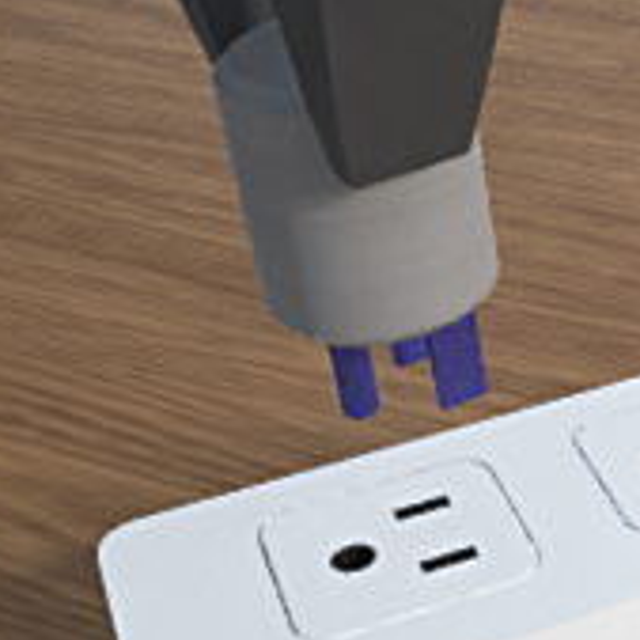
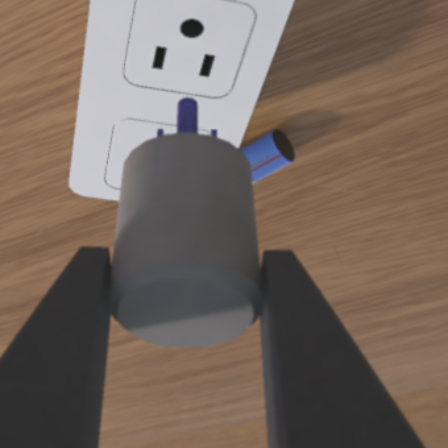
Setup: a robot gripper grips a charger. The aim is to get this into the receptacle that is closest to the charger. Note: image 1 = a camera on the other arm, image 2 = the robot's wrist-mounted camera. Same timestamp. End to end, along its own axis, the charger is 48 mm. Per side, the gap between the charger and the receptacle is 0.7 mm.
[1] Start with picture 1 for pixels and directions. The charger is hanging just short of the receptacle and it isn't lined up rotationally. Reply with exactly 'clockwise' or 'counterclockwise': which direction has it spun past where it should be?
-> counterclockwise
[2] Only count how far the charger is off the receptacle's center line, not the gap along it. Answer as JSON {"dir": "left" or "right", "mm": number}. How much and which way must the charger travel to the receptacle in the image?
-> {"dir": "left", "mm": 4.6}
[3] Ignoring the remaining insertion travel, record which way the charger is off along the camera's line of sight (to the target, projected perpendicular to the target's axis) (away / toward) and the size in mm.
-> Away, 2.0 mm
